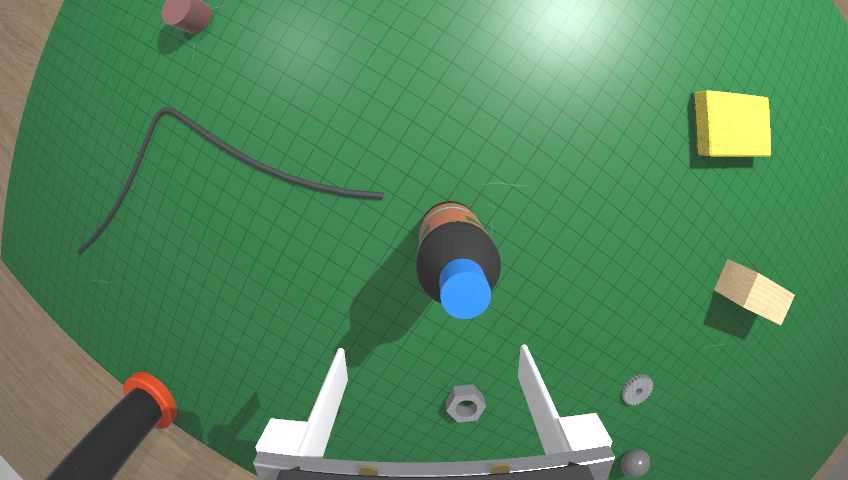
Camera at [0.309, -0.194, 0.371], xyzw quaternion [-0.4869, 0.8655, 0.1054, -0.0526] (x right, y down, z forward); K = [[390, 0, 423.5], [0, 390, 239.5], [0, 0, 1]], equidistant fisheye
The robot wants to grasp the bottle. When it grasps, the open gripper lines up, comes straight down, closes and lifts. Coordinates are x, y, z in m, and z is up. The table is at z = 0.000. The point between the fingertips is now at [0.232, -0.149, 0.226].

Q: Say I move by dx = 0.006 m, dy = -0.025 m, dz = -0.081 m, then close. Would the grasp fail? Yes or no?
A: No

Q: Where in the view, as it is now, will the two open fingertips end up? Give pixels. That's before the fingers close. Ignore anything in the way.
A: [400, 268] and [522, 266]
